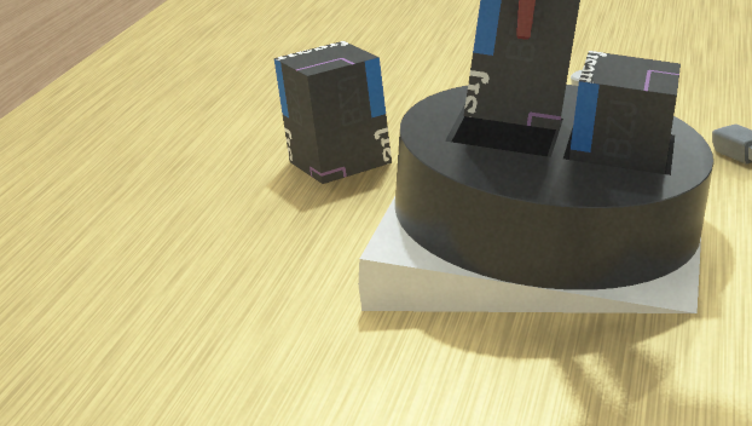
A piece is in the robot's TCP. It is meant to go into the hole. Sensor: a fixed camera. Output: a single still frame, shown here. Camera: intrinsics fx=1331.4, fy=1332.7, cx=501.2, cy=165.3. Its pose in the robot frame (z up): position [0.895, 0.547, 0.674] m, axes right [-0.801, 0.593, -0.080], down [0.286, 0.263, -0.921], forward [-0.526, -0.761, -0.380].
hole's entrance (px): (506, 129)
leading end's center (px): (511, 111)
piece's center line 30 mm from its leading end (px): (521, 47)
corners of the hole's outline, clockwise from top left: (468, 106), (558, 119), (546, 154), (450, 140)
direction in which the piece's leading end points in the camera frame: [-0.15, 0.95, 0.28]
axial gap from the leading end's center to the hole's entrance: 8.9 mm
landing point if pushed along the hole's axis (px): (509, 129)
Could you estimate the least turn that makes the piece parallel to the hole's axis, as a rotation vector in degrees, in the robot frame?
[-4, 7, -1]
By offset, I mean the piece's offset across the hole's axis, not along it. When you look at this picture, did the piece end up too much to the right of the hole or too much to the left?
right
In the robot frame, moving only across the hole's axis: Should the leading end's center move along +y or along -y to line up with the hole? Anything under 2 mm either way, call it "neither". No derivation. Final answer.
neither
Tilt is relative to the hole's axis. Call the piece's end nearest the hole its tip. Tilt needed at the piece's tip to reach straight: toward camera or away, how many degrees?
Away, 8°
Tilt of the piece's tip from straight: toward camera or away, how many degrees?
Toward, 8°
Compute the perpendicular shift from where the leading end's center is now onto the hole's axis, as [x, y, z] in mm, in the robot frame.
[1.3, -1.0, 0.3]
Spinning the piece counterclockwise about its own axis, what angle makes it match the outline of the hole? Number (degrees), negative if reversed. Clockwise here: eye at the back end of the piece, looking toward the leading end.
-7
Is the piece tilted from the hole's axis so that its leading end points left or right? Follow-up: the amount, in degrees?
left, 3 degrees
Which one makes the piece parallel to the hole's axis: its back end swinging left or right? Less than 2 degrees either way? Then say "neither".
left
